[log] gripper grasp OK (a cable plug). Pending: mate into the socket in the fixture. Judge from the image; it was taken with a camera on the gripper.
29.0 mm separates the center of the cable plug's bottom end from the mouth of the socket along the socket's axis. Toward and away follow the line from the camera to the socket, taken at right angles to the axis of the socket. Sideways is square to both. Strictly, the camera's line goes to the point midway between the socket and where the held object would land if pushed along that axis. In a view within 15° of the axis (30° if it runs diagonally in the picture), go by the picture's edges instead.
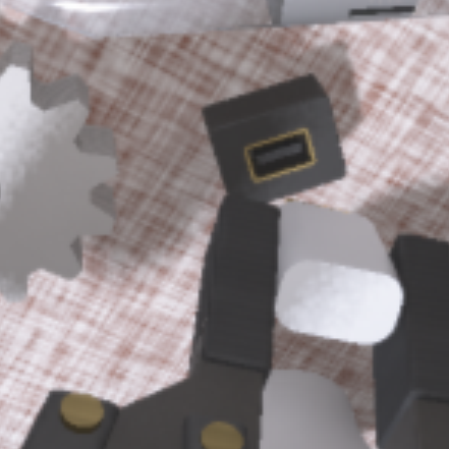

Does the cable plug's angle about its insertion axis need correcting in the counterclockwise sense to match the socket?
Yes.
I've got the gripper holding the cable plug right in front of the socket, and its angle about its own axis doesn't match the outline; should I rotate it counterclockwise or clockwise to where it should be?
Rotate it 30° counterclockwise.
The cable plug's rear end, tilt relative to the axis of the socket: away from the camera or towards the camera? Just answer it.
towards
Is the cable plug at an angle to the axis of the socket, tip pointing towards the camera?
no
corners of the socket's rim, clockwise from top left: [246, 149], [304, 131], [312, 161], [255, 179]
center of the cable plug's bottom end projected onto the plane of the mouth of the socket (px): [277, 143]
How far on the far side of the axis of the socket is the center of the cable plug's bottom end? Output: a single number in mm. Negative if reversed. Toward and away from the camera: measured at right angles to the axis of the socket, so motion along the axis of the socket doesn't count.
-3
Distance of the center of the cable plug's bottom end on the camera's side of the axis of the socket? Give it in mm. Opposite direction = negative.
3
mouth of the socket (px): [280, 155]
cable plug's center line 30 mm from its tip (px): [337, 297]
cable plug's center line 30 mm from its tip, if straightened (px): [366, 334]
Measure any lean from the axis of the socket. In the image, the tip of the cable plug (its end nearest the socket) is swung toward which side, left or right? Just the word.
right
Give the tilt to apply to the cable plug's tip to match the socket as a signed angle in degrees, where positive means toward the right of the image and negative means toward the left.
-3°
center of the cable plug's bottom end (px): [314, 222]
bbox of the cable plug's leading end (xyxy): [276, 197, 351, 247]
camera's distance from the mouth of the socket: 18.3 cm
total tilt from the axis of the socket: 15°
